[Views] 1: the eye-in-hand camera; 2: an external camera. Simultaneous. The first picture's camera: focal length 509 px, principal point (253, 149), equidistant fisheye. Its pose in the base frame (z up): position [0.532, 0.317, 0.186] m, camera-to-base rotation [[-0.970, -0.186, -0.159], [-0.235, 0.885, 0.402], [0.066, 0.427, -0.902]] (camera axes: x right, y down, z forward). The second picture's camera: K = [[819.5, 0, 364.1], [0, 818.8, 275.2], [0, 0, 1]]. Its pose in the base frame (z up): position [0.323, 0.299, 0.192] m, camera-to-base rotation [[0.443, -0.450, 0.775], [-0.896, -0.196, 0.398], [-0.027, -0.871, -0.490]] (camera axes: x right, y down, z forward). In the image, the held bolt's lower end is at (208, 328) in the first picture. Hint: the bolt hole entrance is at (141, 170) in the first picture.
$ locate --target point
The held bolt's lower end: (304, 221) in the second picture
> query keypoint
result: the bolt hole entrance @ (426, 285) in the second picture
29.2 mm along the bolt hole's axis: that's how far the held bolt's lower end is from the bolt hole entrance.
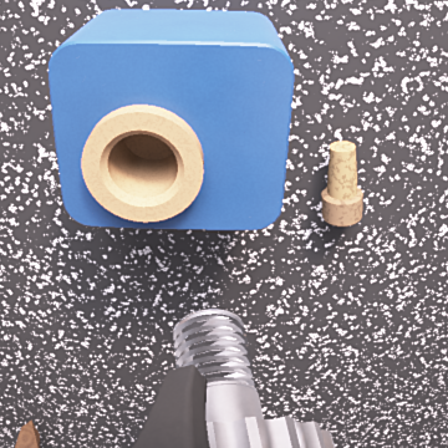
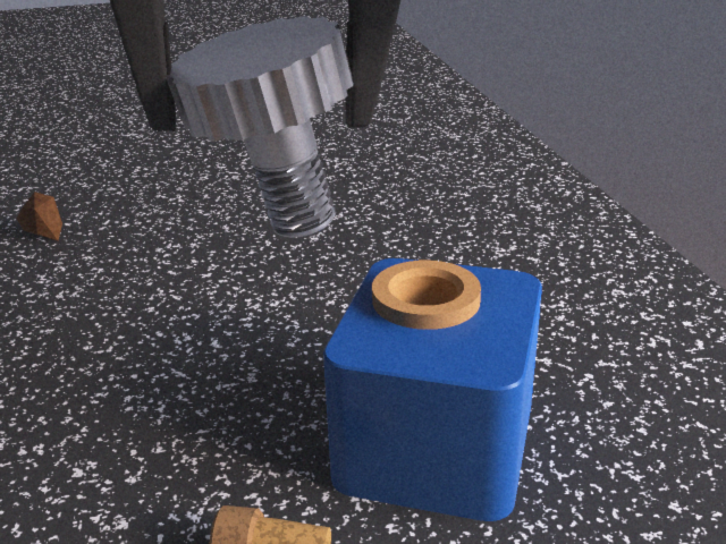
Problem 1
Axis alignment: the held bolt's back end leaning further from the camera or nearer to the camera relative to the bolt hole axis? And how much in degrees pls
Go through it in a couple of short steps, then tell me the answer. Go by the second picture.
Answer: If it were straight, the held bolt would be seen about 65° from end-on
It's seen about 62° from end-on
Its back end leans 65 - 62 = 3° nearer to the camera, so its tip points further from the camera
=> Nearer, 3 deg
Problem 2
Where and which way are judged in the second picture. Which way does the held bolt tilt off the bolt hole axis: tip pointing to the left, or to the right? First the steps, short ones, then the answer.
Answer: Tip at (304, 221)
50 mm back along its center line: (256, 62)
If it were straight, that would be at (292, 54)
The difference has a component of 35.2 px to the left
At about 3.71 px/mm, that's 35.2 / 3.71 = 9.5 mm
Its back end leans asin(9.5 / 50) = 11° that way, so its tip points to the right
=> Right
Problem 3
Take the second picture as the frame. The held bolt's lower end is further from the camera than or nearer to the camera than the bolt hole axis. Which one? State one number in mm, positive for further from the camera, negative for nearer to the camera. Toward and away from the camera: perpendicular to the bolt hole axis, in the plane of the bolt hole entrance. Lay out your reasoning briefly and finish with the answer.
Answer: The second picture: tip at (304, 221), bolt hole at (426, 285)
The first picture: tip at (208, 328), bolt hole at (141, 170)
Let g be the gap along the axis, d the offset away from the second picture's camera, and s the offset to the right in the second picture
s ≈ -37.6 mm
In the second picture it looks 19.0 mm out along the axis: 0.86 g + 0.5 d + 0.04 s = 19.0
In the first picture it looks 28.4 mm across the axis (right is positive): -0.84 d - 0.54 s = 28.4
Solving: g = 29.4 mm, d = -9.6 mm
=> -9.6
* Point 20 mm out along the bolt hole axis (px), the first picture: (131, 206)
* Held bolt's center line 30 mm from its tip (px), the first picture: (223, 427)
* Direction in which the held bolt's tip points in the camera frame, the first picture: [-0.18, -0.57, 0.80]
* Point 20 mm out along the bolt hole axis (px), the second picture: (426, 231)
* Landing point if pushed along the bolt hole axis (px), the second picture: (310, 304)
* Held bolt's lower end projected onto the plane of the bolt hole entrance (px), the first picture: (209, 263)
